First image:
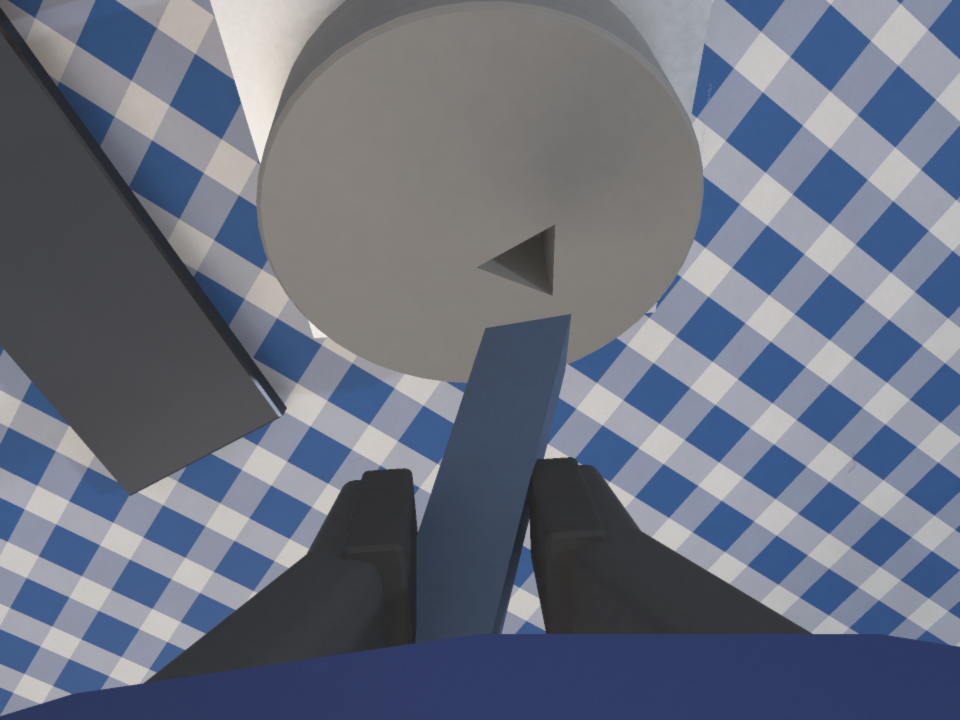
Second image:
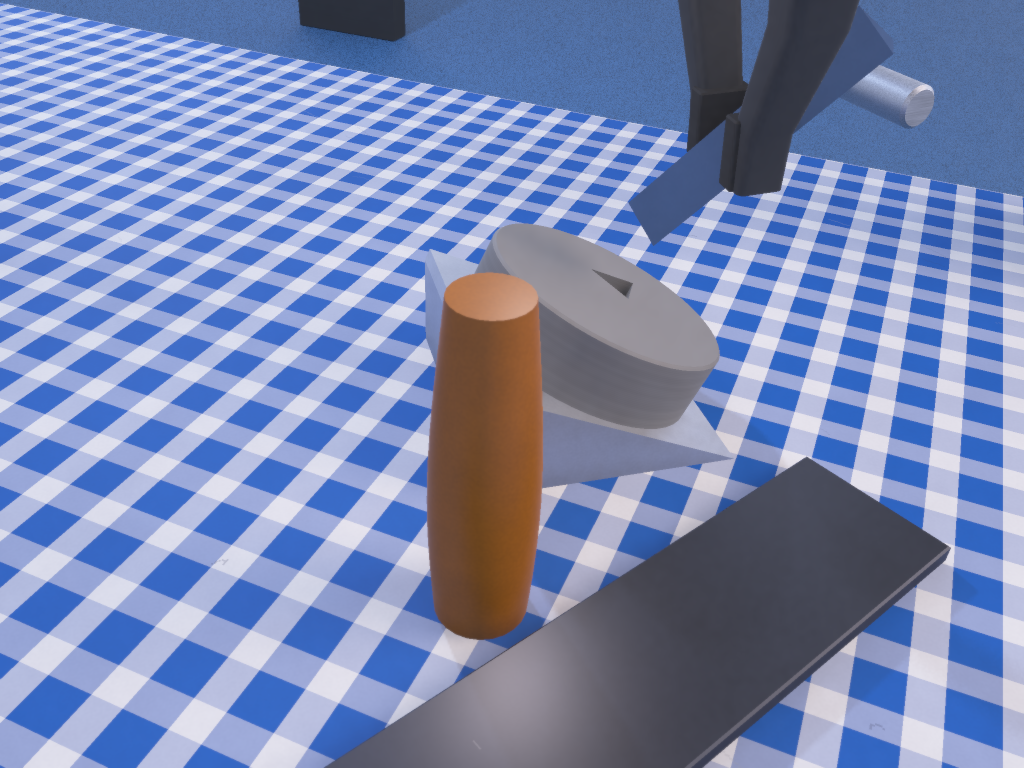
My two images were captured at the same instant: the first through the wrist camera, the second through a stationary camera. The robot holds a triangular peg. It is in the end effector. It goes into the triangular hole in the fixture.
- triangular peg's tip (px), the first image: x=540, y=338
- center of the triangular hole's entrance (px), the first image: x=528, y=263
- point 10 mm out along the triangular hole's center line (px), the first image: x=534, y=299
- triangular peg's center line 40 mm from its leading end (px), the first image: x=473, y=583
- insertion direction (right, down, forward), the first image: [-0.06, -0.71, 0.70]
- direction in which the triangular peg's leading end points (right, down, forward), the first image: [0.26, -0.81, 0.52]
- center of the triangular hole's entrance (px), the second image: x=617, y=283
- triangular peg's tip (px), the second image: x=648, y=225
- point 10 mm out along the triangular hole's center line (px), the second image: x=633, y=256
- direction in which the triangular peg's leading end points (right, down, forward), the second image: [-0.64, 0.50, 0.58]
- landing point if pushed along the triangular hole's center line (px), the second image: x=614, y=283
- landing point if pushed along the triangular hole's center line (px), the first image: x=526, y=258
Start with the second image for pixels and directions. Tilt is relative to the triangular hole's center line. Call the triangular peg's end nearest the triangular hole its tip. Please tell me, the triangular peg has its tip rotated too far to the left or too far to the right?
Too far to the left.
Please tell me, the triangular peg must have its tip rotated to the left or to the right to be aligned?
To the right.
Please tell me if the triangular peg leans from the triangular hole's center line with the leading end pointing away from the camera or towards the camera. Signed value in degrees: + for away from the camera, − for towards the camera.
10.8
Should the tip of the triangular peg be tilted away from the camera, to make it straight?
No
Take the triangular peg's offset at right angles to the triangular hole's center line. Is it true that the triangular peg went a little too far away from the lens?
No
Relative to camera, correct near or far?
Far
